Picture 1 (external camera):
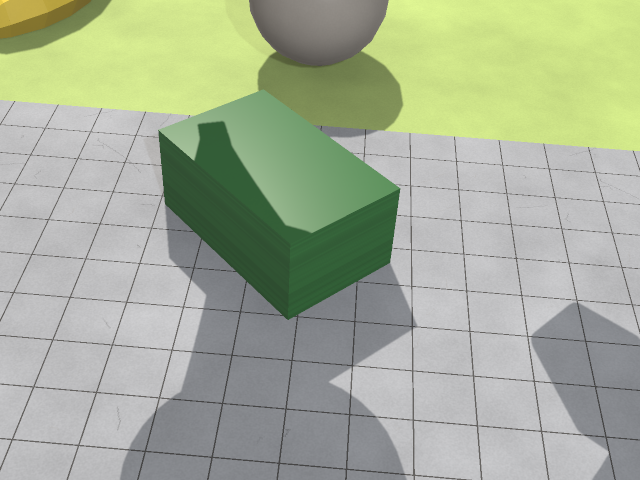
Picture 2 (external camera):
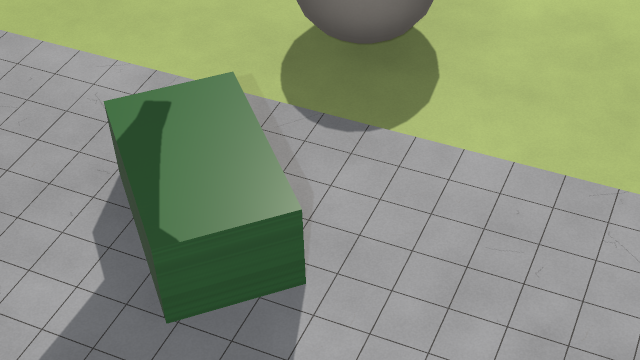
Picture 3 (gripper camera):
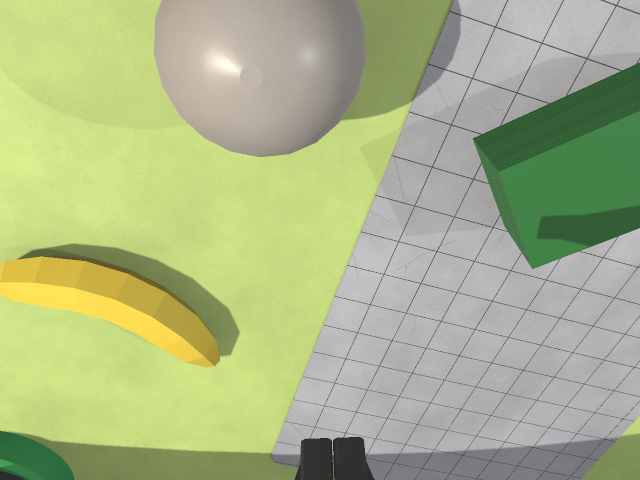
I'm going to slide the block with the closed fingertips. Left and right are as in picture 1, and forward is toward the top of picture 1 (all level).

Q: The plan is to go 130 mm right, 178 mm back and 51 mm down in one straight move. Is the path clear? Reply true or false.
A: true
